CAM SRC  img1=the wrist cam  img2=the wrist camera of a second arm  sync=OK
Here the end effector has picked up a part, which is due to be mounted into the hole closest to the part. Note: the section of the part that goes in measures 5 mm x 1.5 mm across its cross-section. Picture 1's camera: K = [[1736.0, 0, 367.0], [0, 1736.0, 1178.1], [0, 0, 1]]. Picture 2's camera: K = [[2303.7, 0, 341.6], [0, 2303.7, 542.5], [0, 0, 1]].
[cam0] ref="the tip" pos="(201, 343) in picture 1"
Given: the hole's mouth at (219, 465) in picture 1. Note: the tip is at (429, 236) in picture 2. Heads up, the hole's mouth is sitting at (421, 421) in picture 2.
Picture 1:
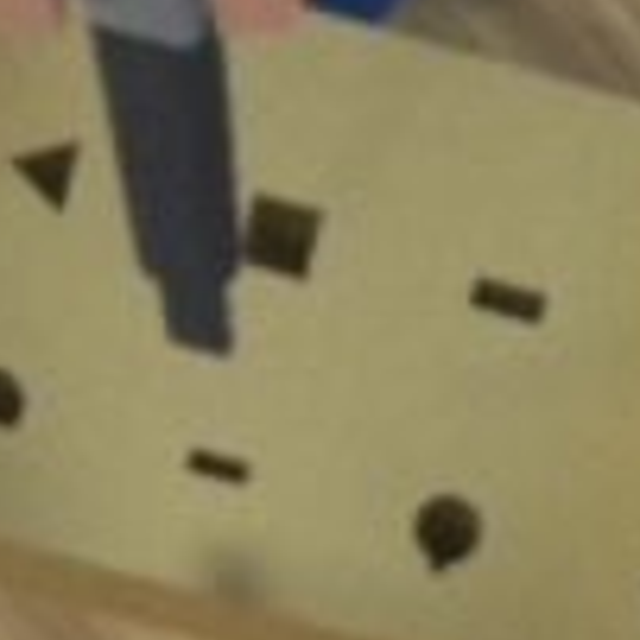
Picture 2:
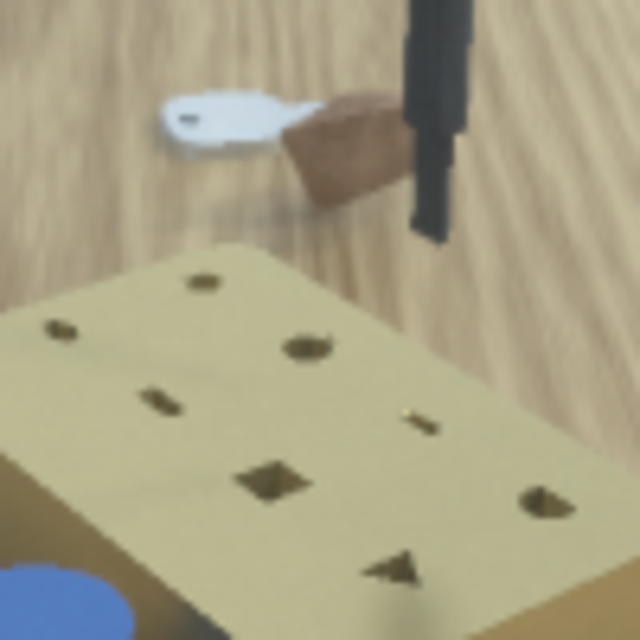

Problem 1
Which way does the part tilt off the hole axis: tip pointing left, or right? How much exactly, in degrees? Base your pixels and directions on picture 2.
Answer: 0.0°
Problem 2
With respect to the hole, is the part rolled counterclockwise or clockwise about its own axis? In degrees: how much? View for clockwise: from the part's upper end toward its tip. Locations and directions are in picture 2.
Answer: Unclear from this view: somewhere between 20.0° clockwise and 8.0° counterclockwise. A closer look or another angle would help.
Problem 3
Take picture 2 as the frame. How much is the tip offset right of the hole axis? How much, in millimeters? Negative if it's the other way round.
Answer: 0.0
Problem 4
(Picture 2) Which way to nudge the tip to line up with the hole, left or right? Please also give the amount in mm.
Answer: 0.0 mm
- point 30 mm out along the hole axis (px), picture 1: (196, 305)
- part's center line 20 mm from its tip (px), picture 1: (181, 202)
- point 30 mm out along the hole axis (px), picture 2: (431, 189)
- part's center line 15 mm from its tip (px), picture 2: (435, 111)
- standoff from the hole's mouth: 24.2 mm
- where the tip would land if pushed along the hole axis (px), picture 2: (421, 421)
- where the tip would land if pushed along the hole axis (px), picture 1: (218, 466)
